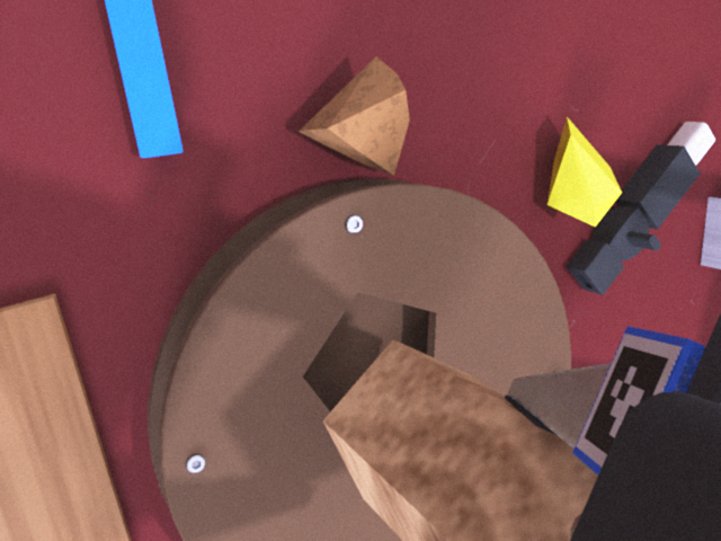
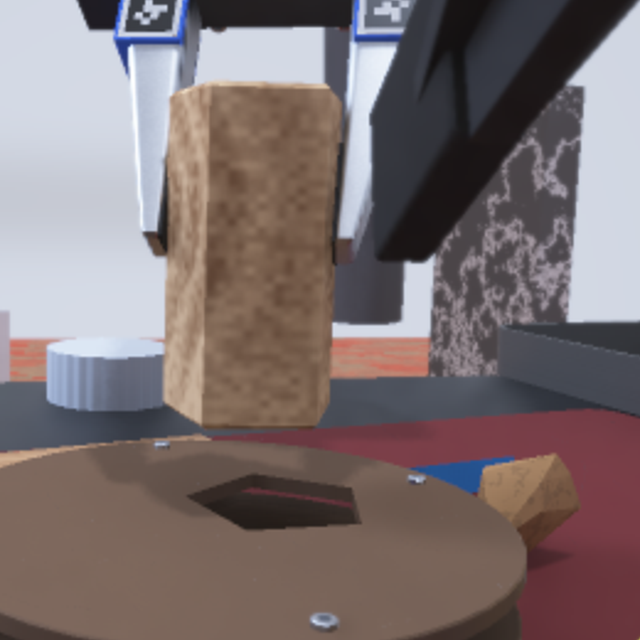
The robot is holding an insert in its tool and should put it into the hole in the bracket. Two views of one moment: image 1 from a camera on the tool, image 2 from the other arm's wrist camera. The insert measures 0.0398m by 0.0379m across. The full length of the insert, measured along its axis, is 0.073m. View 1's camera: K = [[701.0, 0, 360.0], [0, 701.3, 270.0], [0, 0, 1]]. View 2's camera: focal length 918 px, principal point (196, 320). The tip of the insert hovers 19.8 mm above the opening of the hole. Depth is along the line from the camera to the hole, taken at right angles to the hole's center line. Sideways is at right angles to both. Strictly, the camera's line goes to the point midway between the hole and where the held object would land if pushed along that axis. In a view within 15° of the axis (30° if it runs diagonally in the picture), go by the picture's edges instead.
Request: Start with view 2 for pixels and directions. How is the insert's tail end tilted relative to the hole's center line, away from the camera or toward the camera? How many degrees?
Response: 0°

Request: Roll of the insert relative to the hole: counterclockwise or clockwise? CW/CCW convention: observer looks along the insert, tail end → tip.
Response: clockwise

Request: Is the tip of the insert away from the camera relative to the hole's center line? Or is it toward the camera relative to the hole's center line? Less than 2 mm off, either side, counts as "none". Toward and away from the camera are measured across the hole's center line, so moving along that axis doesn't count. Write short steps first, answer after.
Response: View 2: tip at (249, 413), hole at (279, 500)
View 1: tip at (398, 418), hole at (378, 365)
Let g be the gap along the axis, d the offset away from view 2's camera, and s the offset to the right in view 2
s ≈ -7.5 mm
In view 2 it looks 19.6 mm out along the axis: 0.95 g + 0.31 d + 0.01 s = 19.6
In view 1 it looks 11.1 mm out along the axis: 0.56 g - 0.78 d - 0.26 s = 11.1
Solving: g = 19.9 mm, d = 2.5 mm
=> away

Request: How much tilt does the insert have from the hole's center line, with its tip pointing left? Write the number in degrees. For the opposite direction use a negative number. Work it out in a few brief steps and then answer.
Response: Tip at (249, 413)
50 mm back along its center line: (256, 195)
If it were straight, that would be at (256, 195)
The difference has a component of 0.0 px right
At about 4.46 px/mm, that's 0.0 / 4.46 = 0.0 mm
Its tail end leans asin(0.0 / 50) = 0° that way
=> 0

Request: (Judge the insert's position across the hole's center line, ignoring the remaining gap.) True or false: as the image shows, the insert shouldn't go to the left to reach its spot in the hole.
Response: True

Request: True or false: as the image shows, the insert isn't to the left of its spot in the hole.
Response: False
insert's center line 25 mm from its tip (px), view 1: (457, 463)
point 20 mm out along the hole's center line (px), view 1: (416, 391)
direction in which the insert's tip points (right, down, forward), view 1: [-0.45, -0.19, 0.87]
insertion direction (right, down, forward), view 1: [-0.45, -0.19, 0.87]
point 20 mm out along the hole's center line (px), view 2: (282, 416)
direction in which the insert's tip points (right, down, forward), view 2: [-0.02, 0.99, 0.12]
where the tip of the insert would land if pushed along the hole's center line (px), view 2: (247, 495)
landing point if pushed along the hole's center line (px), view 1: (362, 390)
